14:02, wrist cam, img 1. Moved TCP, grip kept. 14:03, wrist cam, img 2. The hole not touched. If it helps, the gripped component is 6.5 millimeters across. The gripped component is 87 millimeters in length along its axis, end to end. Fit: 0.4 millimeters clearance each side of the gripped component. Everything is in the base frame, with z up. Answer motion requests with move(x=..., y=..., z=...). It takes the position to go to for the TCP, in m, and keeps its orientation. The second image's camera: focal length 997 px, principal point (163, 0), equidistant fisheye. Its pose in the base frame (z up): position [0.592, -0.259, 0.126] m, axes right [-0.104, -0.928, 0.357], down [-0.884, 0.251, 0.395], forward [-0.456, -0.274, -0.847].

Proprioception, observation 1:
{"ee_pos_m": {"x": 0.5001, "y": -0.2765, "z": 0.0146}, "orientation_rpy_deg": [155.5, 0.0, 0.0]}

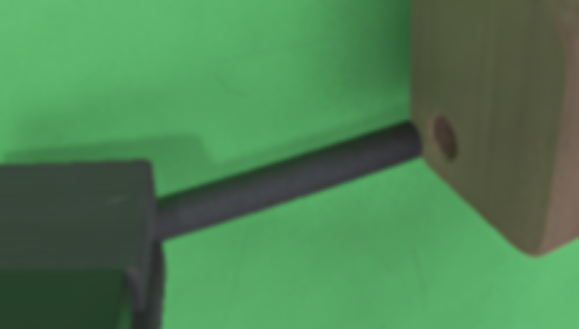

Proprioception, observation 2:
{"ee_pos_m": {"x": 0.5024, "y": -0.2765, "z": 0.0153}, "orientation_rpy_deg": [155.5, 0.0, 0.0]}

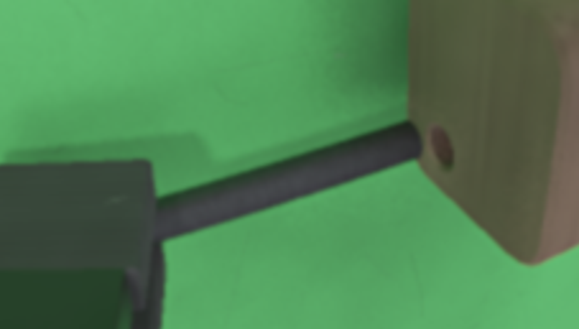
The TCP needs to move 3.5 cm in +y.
move(x=0.5024, y=-0.2415, z=0.0153)
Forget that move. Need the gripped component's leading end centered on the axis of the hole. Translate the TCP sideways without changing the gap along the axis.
move(x=0.4968, y=-0.2765, z=0.0132)
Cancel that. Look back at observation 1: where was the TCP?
{"x": 0.5001, "y": -0.2765, "z": 0.0146}
